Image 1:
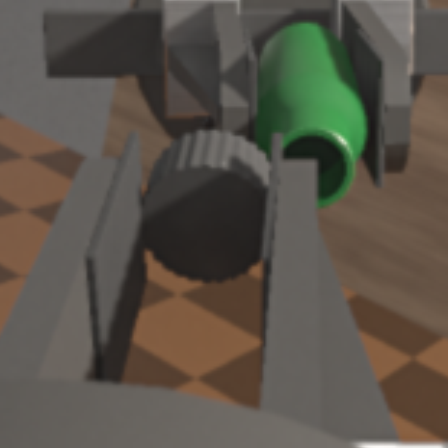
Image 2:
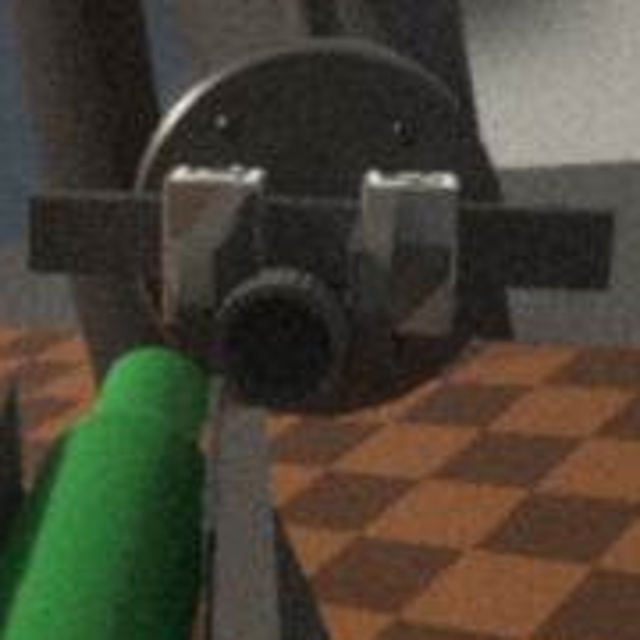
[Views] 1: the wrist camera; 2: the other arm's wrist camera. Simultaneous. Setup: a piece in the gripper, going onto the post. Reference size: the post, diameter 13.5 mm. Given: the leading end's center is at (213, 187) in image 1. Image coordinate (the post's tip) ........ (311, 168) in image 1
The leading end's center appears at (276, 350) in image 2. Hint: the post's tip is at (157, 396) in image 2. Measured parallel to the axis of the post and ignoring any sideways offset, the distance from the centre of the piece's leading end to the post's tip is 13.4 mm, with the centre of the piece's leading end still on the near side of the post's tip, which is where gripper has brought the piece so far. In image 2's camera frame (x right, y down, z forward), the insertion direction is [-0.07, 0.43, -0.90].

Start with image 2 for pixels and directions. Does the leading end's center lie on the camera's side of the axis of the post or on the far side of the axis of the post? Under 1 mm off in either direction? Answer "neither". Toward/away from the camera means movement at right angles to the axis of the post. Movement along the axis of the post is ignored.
camera's side
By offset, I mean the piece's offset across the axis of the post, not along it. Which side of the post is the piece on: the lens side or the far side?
the lens side
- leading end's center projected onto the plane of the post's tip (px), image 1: (218, 162)
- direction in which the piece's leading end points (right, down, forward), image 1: [0.02, -0.45, 0.89]
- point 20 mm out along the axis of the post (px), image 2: (176, 334)
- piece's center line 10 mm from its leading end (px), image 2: (282, 334)
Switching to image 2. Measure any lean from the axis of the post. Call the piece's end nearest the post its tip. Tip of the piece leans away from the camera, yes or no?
No
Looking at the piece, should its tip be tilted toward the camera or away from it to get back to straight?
away
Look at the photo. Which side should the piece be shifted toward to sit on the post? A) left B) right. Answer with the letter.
A
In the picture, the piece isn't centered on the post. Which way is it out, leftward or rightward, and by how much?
Rightward, 13.9 mm
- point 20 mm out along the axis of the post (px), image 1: (313, 208)
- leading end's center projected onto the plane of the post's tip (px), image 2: (270, 393)
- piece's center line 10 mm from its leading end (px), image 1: (207, 221)
